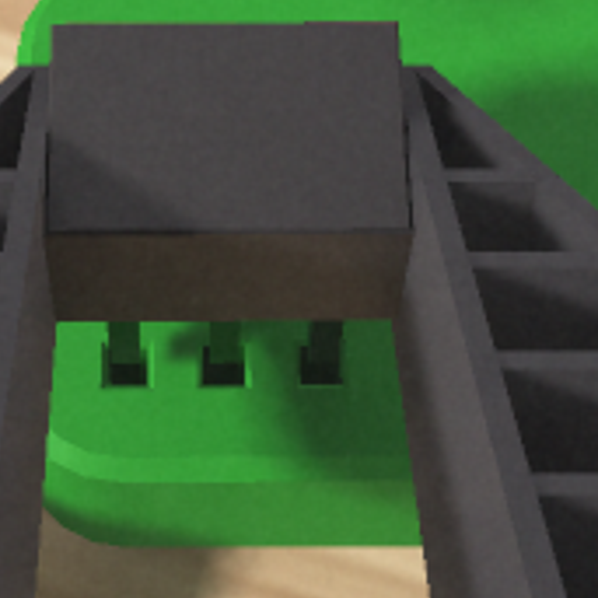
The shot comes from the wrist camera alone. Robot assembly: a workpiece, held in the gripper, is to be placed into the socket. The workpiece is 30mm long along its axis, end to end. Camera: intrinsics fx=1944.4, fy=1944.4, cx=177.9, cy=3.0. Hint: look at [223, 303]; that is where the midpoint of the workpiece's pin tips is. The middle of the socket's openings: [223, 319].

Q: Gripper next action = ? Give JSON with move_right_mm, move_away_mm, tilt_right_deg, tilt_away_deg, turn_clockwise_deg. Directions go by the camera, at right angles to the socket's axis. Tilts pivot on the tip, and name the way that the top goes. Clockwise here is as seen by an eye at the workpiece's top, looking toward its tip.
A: {"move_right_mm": 0.0, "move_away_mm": 0.3, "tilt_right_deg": 0, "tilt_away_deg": 0, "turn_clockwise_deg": 0}
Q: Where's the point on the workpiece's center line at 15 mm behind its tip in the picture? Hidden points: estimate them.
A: [224, 220]
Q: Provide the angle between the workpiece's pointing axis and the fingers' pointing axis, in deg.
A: 60.0
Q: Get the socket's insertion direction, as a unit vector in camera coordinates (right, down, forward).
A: [0.01, 0.55, 0.84]
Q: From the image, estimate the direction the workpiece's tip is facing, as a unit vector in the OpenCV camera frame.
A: [0.01, 0.55, 0.84]
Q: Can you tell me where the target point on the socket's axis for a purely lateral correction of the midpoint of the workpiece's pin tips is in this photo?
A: [223, 300]
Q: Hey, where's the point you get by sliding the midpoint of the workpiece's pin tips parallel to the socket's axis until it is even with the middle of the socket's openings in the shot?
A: [223, 322]
